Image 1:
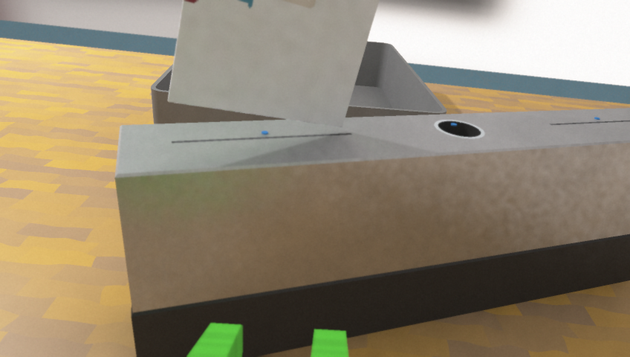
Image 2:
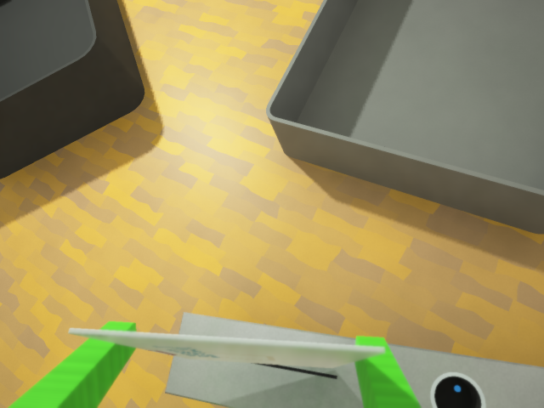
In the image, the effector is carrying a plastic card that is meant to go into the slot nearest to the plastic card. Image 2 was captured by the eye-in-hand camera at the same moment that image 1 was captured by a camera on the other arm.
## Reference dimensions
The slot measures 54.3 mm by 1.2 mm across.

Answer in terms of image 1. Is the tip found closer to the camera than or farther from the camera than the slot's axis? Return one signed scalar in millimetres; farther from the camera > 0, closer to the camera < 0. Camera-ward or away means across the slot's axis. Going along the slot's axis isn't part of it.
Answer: 0.3

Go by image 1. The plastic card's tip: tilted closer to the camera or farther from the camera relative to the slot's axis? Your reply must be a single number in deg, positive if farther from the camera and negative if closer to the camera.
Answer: -7

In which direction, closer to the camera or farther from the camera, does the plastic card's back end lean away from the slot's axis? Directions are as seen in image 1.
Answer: Farther

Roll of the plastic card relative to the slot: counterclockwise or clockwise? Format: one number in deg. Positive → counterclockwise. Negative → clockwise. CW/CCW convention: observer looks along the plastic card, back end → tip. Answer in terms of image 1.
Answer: 6

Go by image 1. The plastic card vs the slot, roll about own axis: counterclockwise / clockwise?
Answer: Counterclockwise

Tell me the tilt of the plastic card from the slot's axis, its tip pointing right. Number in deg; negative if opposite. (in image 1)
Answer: -10

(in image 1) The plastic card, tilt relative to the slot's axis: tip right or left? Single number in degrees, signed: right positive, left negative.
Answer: -10
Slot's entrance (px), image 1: (267, 137)
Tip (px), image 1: (263, 115)
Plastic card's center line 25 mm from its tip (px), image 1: (283, 27)
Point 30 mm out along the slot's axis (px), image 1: (272, 33)
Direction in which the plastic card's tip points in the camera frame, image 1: [-0.26, 0.91, 0.33]
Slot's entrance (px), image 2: (267, 364)
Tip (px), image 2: (259, 362)
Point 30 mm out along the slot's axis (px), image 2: (242, 365)
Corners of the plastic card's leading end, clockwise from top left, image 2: (192, 356), (328, 365), (328, 368), (191, 359)
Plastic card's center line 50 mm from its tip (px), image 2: (245, 353)
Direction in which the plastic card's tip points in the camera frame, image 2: [0.03, 0.42, 0.91]
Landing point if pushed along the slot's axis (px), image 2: (264, 362)
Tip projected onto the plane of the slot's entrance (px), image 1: (262, 137)
